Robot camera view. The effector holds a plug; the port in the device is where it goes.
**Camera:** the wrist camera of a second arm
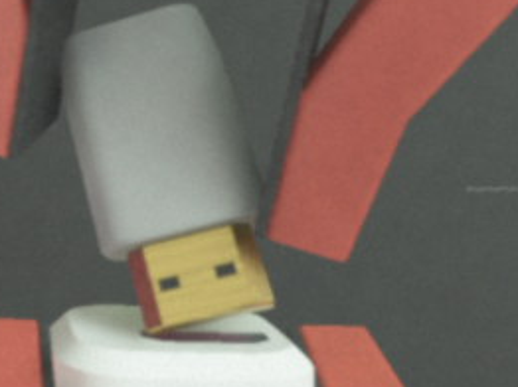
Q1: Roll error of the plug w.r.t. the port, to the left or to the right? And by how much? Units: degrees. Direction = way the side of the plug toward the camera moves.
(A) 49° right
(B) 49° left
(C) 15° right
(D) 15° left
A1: D

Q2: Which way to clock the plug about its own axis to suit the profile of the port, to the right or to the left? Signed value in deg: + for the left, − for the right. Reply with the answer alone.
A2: -15

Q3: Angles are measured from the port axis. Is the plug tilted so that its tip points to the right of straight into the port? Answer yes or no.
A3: yes

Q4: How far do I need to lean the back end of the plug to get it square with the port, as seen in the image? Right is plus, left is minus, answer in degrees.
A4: 16°

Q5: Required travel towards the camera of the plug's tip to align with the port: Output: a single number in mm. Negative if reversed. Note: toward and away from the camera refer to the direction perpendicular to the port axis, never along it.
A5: -3.5

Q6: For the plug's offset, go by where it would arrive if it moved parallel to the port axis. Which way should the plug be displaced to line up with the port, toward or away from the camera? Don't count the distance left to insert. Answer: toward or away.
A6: away

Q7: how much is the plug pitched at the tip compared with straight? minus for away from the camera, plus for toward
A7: +22°

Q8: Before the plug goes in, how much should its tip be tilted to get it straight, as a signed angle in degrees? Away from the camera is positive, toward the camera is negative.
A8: +22°

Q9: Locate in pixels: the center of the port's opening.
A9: [205, 337]

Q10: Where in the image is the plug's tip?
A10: [210, 319]

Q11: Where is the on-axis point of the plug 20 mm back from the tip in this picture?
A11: [161, 146]

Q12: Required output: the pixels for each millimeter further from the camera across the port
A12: 2.2

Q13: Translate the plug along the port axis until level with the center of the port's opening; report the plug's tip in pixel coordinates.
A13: [210, 345]
